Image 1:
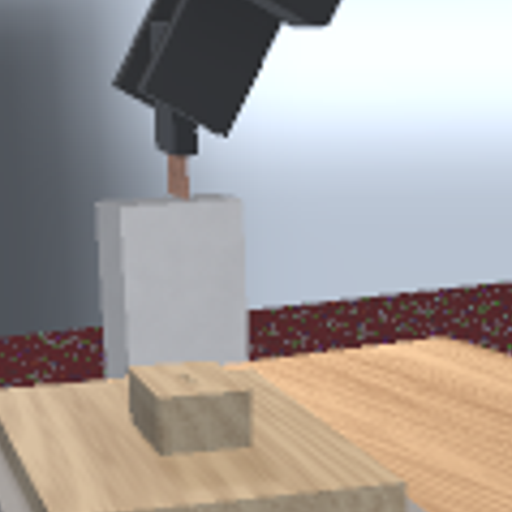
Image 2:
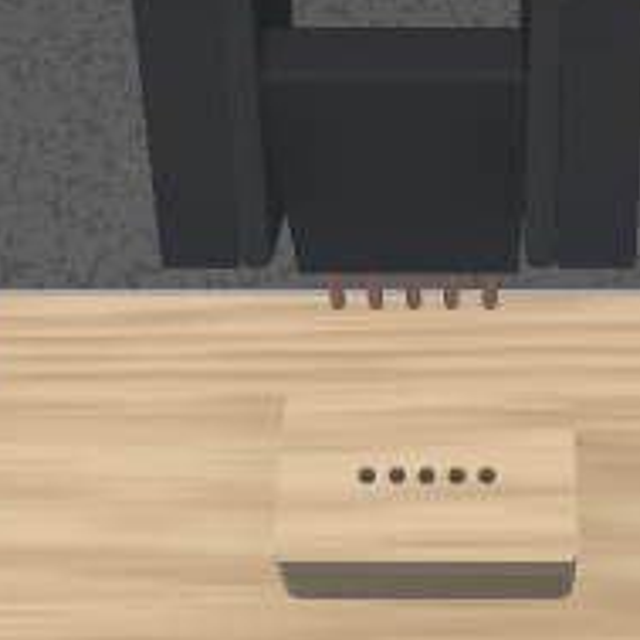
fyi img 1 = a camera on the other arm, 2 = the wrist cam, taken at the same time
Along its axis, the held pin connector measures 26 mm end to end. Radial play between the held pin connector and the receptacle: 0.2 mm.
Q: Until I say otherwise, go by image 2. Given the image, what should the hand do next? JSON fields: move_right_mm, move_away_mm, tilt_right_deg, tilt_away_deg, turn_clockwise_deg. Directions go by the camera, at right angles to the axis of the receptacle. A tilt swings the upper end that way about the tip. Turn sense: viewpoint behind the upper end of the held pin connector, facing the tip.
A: {"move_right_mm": 0.0, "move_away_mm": 0.0, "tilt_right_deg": 0, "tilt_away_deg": 0, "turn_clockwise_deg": 0}
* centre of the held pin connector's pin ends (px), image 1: (178, 196)
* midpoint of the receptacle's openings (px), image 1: (187, 378)
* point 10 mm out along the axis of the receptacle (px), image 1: (184, 316)
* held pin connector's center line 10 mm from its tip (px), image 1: (175, 130)
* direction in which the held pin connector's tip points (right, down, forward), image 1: [0.02, 0.95, 0.30]
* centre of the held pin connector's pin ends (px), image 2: (414, 303)
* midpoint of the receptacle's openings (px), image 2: (427, 474)
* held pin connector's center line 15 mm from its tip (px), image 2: (403, 174)
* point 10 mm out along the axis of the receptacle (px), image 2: (423, 424)
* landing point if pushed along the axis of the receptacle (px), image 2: (427, 474)
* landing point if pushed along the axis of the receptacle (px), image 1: (187, 378)
